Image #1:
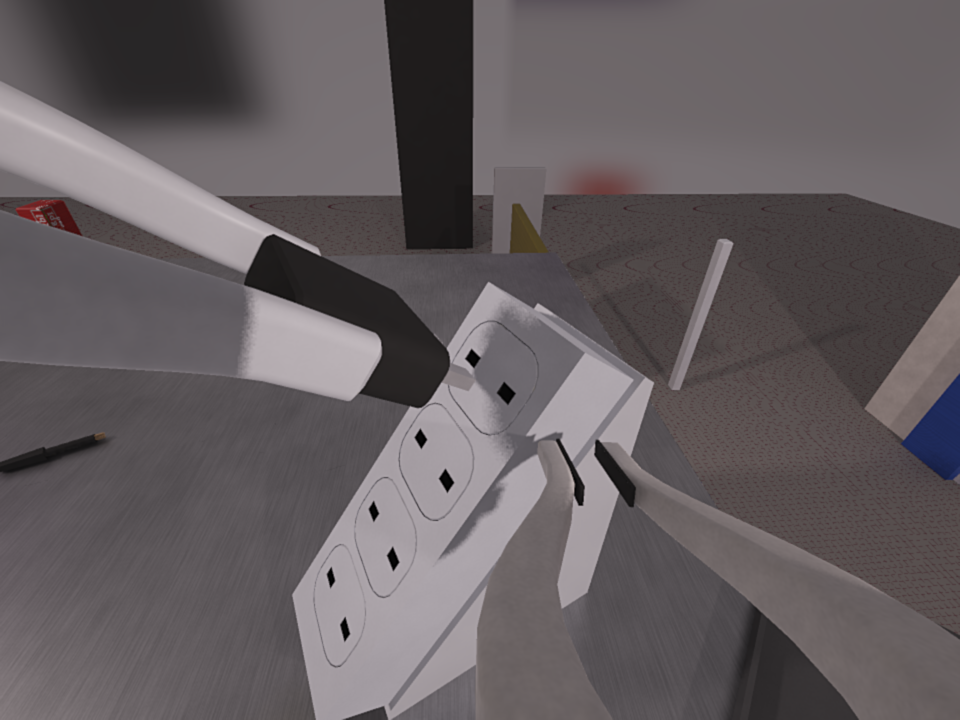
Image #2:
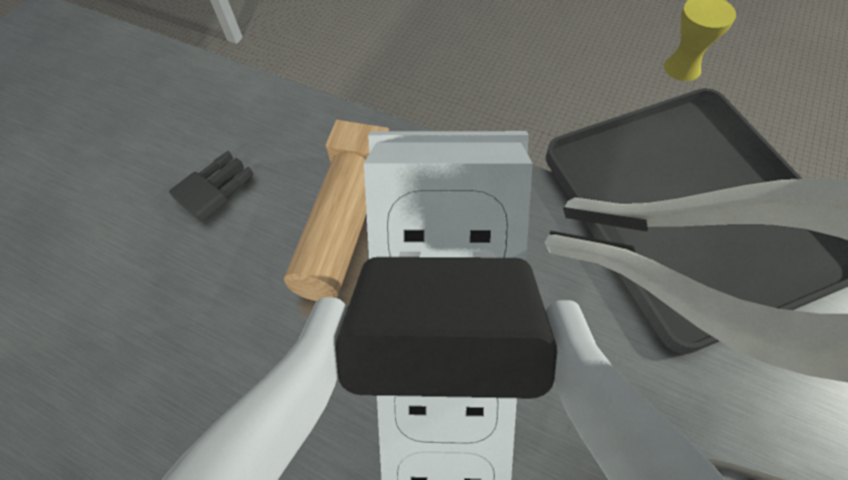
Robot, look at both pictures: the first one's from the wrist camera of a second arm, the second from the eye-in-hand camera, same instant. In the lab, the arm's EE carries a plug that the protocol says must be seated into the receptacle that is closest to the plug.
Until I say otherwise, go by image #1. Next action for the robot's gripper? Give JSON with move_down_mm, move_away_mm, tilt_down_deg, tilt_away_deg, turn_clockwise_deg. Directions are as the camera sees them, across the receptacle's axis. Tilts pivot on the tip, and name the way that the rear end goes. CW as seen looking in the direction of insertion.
{"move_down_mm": 0.0, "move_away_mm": 0.0, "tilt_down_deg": 0, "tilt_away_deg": 0, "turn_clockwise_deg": 0}
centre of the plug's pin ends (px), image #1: [451, 360]
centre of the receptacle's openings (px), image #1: [488, 374]
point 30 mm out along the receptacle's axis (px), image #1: [417, 348]
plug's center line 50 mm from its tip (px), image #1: [289, 299]
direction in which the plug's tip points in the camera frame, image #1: [0.69, 0.28, 0.67]
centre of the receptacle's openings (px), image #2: [447, 236]
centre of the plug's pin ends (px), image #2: [446, 257]
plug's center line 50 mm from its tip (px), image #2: [445, 352]
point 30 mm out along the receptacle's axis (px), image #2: [446, 276]
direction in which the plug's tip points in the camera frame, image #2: [0.05, -0.39, 0.92]
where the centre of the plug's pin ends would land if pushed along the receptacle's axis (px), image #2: [447, 236]
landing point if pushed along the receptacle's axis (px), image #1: [488, 374]
